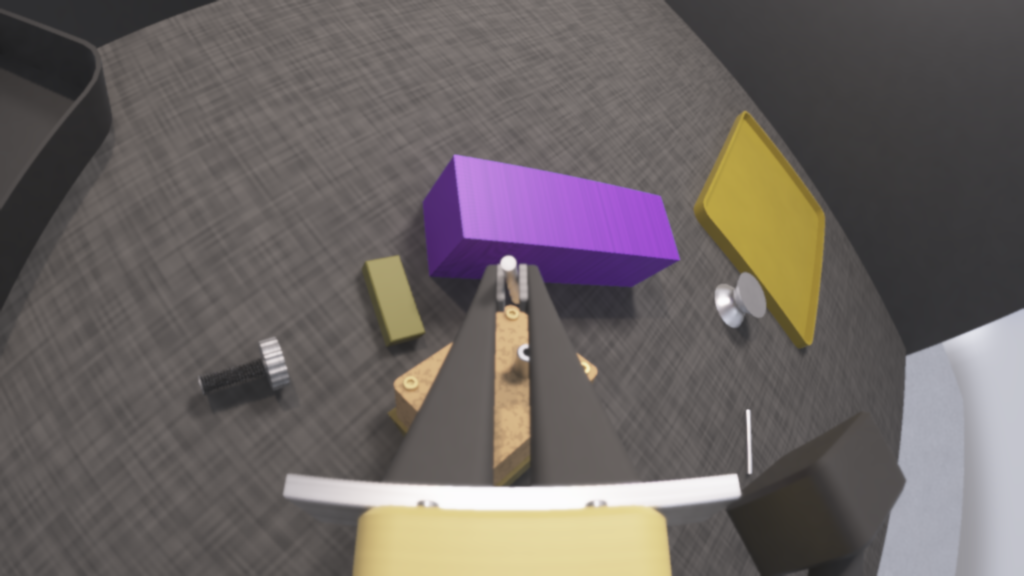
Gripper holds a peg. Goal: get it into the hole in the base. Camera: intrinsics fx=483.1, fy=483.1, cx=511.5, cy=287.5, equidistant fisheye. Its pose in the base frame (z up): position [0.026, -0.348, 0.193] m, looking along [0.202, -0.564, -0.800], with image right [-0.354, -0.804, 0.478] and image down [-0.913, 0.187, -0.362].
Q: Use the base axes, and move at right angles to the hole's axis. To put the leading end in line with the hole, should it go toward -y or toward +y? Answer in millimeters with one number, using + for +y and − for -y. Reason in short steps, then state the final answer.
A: Move to the right ≈ 8.6 mm, along [-0.55, -0.72, 0.42]
Move further from the camera ≈ -9.2 mm, along [0.68, -0.68, -0.27]
y: 8.6 × -0.72 + -9.2 × -0.68 = 0.1 mm
Final answer: 0.1

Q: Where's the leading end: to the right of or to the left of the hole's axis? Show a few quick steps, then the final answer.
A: Leading end at [517, 298], hole at [528, 352]
Gap along the axis ≈ 17.4 mm
Pushed straight in, it lands at [510, 329]
Its miss has a component of 22.4 px to the left
Scale that way ≈ 2.61 px/mm
Offset = 22.4 / 2.61 = 8.6 mm
Final answer: Left

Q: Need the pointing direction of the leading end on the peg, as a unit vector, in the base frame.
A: [-0.04, -0.55, -0.83]

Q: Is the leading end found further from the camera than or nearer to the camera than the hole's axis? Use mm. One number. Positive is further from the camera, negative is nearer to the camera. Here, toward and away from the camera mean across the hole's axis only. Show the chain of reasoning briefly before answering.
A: Leading end at [517, 298], hole at [528, 352]
Gap along the axis ≈ 17.4 mm
Pushed straight in, it lands at [510, 329]
Its miss has a component of 18.1 px further from the camera
Scale that way ≈ 1.96 px/mm
Offset = 18.1 / 1.96 = 9.2 mm
Final answer: 9.2

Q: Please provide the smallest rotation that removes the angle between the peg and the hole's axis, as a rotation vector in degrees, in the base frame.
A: [22, 22, -16]

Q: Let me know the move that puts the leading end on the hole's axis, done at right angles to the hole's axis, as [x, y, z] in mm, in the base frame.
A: [-11.1, 0.1, 6.1]

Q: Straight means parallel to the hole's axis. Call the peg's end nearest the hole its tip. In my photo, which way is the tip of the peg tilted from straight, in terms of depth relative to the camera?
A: Away from the camera

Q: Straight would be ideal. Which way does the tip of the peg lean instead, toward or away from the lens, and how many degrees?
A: Away from the lens, 35°

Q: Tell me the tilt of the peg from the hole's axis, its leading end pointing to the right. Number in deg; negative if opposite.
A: 4

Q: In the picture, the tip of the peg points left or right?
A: right

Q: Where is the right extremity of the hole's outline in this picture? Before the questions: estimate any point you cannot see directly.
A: [534, 353]

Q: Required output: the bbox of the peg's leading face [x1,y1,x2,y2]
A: [511, 292, 522, 303]

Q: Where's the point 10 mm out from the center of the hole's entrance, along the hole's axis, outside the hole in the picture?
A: [532, 334]

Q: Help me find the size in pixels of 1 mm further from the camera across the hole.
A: 2.0

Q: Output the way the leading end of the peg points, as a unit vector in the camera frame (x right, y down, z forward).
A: [0.06, 0.24, 0.97]

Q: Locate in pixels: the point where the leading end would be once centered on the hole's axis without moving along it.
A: [536, 321]
